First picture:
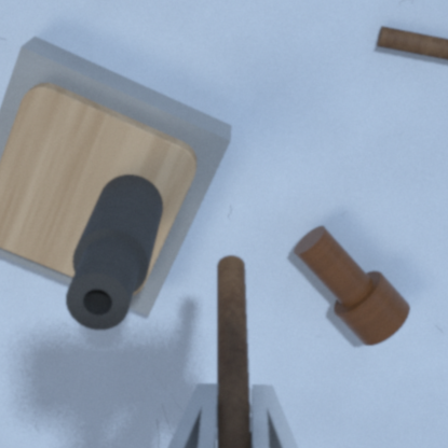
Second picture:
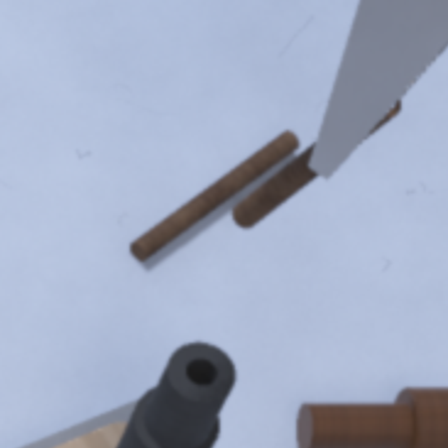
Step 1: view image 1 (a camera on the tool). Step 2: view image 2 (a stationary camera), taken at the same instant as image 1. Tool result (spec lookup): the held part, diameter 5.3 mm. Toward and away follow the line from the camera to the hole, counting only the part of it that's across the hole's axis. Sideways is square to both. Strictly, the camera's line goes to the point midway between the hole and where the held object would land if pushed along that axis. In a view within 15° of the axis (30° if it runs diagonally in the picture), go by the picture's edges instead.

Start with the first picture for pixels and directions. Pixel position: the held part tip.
(231,266)

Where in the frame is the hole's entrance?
(97,302)

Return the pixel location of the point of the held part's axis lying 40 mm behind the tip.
(234,429)

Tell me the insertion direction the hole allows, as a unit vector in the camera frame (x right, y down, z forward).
[0.02, -0.44, 0.90]

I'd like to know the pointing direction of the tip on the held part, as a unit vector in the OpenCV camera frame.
[-0.01, -0.67, 0.74]

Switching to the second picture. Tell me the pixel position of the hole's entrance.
(201,372)

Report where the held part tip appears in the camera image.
(244,216)

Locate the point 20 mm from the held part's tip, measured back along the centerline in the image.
(298,173)

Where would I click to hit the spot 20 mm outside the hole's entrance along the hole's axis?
(228,317)

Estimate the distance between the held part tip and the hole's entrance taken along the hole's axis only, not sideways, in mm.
9.1 mm

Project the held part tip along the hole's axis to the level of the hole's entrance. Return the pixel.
(232,242)

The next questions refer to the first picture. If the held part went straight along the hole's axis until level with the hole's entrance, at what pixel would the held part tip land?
(231,247)

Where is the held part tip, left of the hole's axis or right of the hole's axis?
right

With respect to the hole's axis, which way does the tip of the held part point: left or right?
left

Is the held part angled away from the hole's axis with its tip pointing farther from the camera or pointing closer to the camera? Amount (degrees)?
closer, 15.4 deg

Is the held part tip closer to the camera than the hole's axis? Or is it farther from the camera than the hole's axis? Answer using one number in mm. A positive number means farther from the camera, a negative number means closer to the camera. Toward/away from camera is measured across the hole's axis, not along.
-17.9

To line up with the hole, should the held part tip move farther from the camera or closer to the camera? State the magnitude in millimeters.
farther, 17.9 mm
